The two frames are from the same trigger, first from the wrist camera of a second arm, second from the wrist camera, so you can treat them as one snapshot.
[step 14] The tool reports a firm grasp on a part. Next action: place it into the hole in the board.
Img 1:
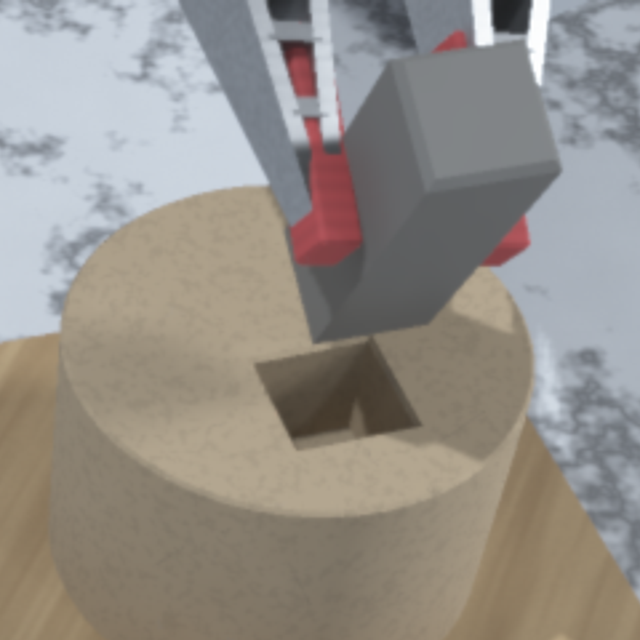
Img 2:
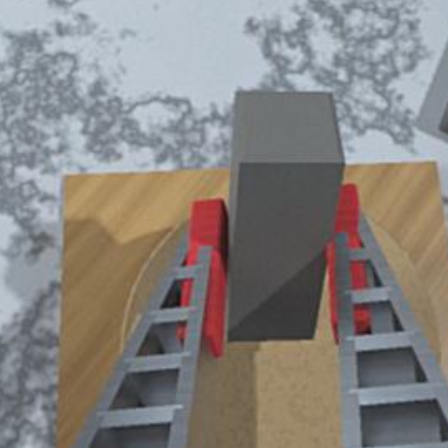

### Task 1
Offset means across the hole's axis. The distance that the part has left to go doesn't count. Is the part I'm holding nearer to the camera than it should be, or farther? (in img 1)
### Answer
It's farther than it should be.
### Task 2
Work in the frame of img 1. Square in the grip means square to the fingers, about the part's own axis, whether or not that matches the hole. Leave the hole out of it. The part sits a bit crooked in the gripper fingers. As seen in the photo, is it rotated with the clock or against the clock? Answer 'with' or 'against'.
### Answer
against
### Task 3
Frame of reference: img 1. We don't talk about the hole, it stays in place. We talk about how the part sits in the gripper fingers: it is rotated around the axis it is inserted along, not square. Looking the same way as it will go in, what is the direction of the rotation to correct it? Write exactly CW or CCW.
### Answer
CW
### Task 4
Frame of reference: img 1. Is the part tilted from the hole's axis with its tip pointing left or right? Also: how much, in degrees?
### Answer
11 deg left
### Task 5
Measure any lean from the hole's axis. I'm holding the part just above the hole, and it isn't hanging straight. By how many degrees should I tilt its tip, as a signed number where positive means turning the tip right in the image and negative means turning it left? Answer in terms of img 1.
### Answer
11°
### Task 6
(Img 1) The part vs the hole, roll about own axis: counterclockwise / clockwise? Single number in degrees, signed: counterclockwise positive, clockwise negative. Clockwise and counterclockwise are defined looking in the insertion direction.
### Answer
-2
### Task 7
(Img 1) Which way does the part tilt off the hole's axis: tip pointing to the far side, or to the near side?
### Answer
far side
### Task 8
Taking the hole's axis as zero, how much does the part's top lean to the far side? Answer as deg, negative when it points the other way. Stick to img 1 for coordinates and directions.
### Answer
-24
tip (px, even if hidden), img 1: (353, 281)
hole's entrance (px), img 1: (333, 391)
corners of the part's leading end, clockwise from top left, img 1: (290, 240), (390, 224), (416, 321), (316, 338)
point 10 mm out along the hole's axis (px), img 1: (345, 336)
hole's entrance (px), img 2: (274, 286)
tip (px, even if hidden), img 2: (267, 307)
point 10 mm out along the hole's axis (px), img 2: (279, 277)
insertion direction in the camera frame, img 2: [-0.10, 0.41, 0.91]
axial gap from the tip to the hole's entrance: 13.5 mm
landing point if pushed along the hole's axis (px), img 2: (261, 318)
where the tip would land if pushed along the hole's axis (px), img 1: (338, 355)
